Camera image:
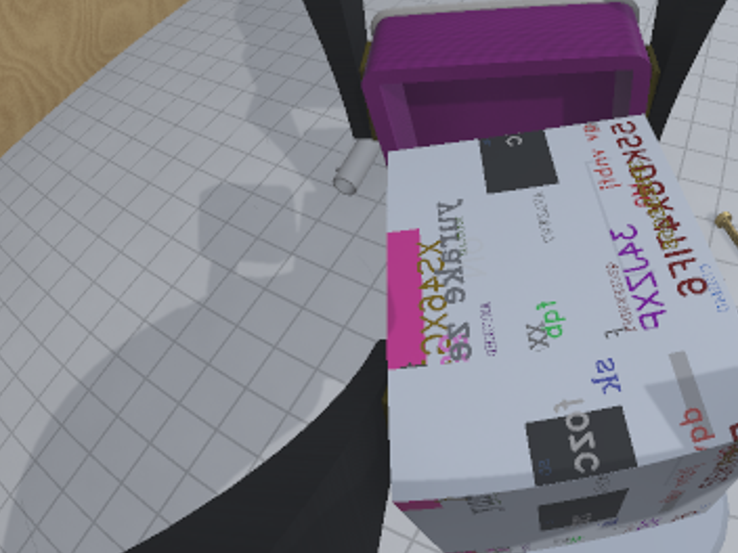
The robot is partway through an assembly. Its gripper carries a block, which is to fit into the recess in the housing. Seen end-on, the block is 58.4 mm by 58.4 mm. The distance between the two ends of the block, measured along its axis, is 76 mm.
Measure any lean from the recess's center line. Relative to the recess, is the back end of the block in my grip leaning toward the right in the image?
Yes
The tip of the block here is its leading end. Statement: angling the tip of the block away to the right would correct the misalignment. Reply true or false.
true
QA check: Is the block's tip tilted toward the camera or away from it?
The tip is tilted 7° away from the camera.
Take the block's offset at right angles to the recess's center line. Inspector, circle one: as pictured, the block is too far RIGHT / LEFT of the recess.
Right
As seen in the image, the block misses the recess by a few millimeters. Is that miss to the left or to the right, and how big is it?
To the right, 3 mm
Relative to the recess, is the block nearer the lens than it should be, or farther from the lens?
Nearer
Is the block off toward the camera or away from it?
toward
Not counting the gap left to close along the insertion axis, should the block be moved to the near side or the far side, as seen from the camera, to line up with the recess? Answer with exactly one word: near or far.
far
